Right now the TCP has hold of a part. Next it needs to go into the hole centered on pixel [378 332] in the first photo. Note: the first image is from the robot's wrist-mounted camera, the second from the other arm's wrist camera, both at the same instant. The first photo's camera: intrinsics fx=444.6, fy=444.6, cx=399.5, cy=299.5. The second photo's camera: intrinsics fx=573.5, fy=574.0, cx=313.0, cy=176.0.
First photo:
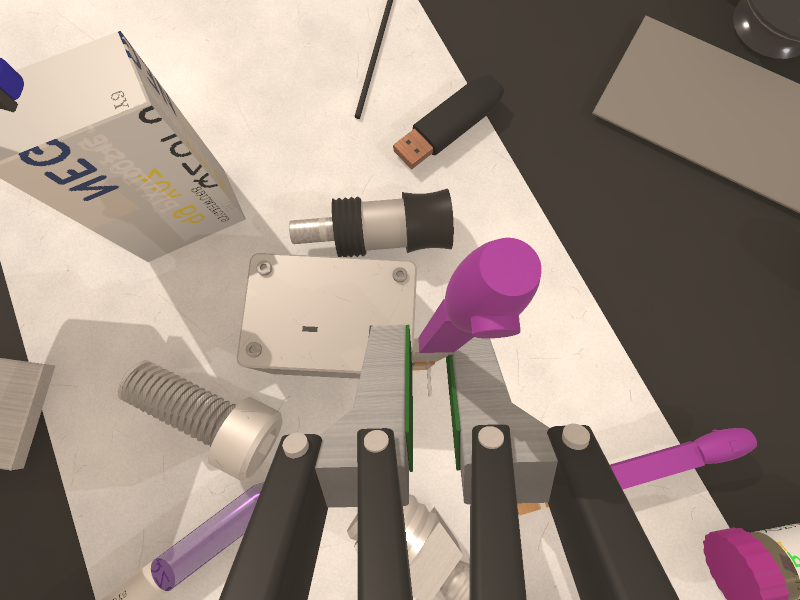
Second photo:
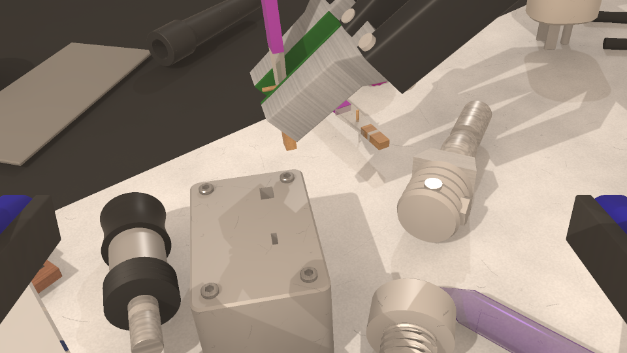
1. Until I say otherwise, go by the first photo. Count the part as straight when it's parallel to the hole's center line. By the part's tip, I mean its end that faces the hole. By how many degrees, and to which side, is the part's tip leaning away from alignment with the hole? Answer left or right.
4 degrees, left

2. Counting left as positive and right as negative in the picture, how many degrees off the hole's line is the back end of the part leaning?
-4°

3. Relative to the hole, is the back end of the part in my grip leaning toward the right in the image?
Yes

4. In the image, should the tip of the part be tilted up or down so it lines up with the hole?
up

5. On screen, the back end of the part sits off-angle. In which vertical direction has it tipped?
Up

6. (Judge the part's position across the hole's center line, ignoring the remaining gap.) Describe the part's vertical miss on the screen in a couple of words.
Too far down

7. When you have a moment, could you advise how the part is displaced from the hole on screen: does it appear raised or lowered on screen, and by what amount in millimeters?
Lowered, 10.6 mm

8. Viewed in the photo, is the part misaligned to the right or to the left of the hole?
Right

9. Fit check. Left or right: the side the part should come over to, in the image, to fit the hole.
Left

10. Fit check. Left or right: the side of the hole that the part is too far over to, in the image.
Right
